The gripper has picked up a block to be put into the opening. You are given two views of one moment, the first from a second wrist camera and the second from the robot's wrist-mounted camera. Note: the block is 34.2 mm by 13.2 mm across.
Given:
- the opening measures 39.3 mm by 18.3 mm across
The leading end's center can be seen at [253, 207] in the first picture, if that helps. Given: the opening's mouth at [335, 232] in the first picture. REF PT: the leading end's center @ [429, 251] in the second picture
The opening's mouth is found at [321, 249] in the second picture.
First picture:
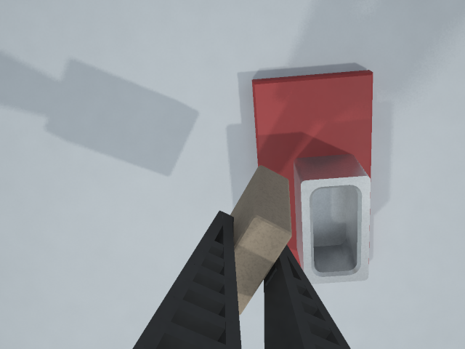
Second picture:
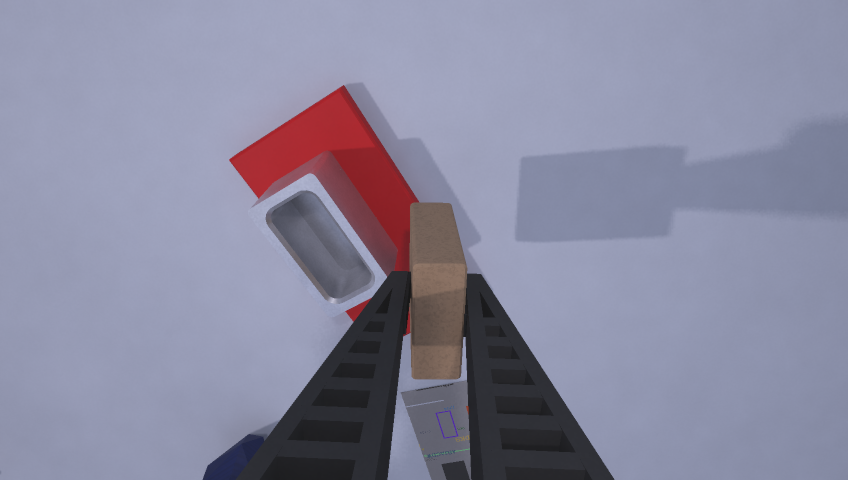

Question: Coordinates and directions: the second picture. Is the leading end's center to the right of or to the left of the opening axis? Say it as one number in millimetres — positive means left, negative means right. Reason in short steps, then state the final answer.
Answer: Leading end at [429, 251], opening at [321, 249]
Gap along the axis ≈ 5.4 mm
Pushed straight in, it lands at [430, 244]
Its miss has a component of 103.2 px right
Scale that way ≈ 2.96 px/mm
Offset = 103.2 / 2.96 = 34.9 mm
So: -34.9
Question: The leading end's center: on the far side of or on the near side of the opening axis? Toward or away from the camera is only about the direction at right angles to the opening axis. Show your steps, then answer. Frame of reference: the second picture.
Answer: The second picture: leading end at [429, 251], opening at [321, 249]
The first picture: leading end at [253, 207], opening at [335, 232]
Let g be the gap along the axis, d the offset away from the second picture's camera, and s the offset to the right in the second picture
s ≈ 34.8 mm
In the second picture it looks -14.2 mm out along the axis: 0.49 g + 0.86 d - 0.17 s = -14.2
In the first picture it looks -20.1 mm out along the axis: 0.51 g - 0.35 d - 0.79 s = -20.1
Solving: g = 5.7 mm, d = -12.9 mm
So: near side
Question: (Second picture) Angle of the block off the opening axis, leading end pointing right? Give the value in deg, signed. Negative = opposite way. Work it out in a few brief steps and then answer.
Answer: Leading end at [429, 251]
30 mm back along its center line: [435, 297]
If it were straight, that would be at [426, 299]
The difference has a component of 7.2 px right
At about 3.59 px/mm, that's 7.2 / 3.59 = 2.0 mm
Its back end leans asin(2.0 / 30) = 4° that way, so its leading end points left
So: -4
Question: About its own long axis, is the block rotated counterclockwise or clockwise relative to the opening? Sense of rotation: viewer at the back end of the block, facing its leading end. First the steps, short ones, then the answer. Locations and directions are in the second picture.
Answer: Across its leading end, its midline runs from [411, 251] to [447, 251]
Matched to the opening, that would run from [414, 260] to [445, 242]
So it's rolled about 32° clockwise
So: clockwise
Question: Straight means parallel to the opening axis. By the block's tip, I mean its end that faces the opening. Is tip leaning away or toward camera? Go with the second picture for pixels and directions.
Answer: away
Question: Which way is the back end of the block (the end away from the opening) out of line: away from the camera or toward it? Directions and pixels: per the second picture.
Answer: Toward it
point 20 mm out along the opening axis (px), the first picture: [346, 258]
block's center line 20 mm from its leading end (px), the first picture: [250, 231]
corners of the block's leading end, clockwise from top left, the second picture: [412, 203], [449, 203], [446, 295], [410, 295]
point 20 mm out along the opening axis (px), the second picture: [307, 278]
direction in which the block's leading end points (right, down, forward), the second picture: [-0.04, -0.40, 0.91]
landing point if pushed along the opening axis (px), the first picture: [253, 201]
